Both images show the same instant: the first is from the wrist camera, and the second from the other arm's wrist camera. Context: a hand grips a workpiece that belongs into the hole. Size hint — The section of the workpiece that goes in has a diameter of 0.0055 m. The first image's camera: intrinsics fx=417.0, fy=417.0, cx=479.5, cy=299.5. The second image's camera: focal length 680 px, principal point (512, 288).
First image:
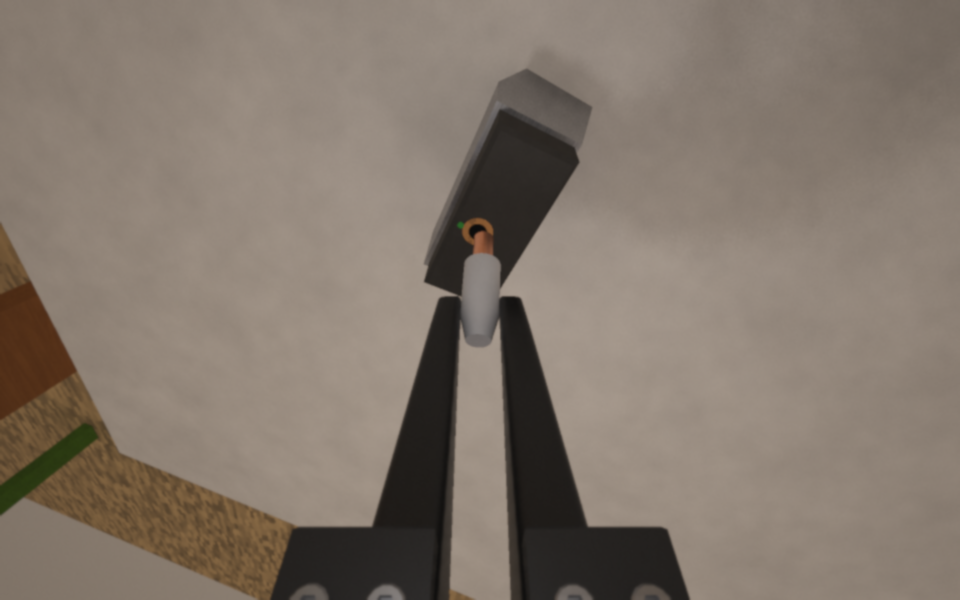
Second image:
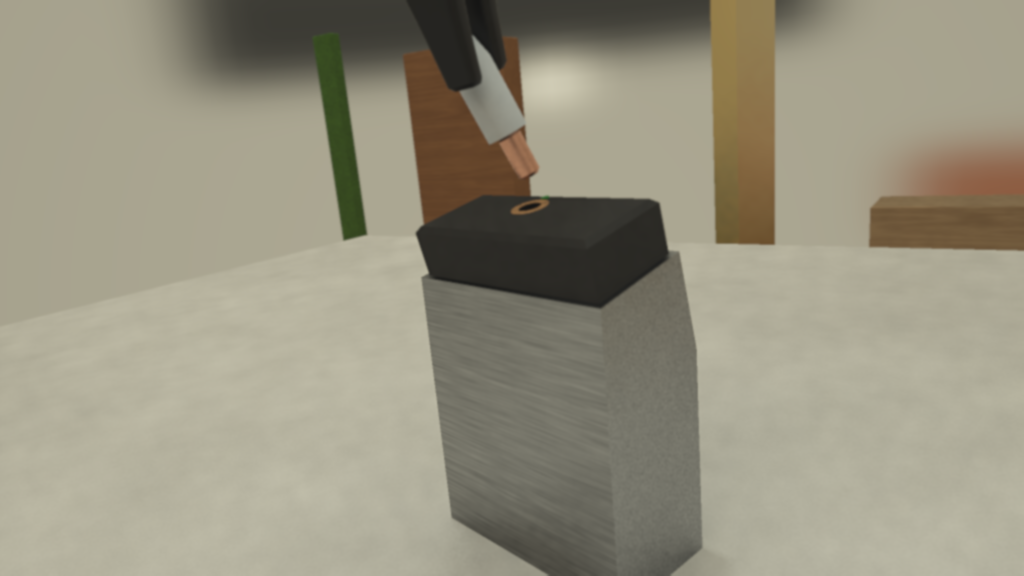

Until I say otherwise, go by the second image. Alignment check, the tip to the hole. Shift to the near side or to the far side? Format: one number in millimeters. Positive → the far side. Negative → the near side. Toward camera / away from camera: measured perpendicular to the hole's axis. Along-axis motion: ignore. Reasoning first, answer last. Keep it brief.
The second image: tip at (530, 175), hole at (529, 206)
The first image: tip at (484, 236), hole at (477, 232)
Let g be the gap along the axis, d the offset away from the second image's camera, and s the offset to the right in the second image
s ≈ 2.1 mm
In the second image it looks 6.9 mm out along the axis: 0.96 g + 0.27 d = 6.9
In the first image it looks 2.0 mm across the axis (right is positive): -0.87 d - 0.5 s = 2.0
Solving: g = 8.2 mm, d = -3.5 mm
=> 3.5
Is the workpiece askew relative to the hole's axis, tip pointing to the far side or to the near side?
Near side
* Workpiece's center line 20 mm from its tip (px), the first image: (480, 291)
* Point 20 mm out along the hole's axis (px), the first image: (473, 268)
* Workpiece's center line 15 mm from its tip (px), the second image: (499, 117)
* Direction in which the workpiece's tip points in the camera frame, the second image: [0.49, 0.83, 0.25]
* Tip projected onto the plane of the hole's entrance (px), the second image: (539, 208)
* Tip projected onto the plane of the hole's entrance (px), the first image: (485, 222)
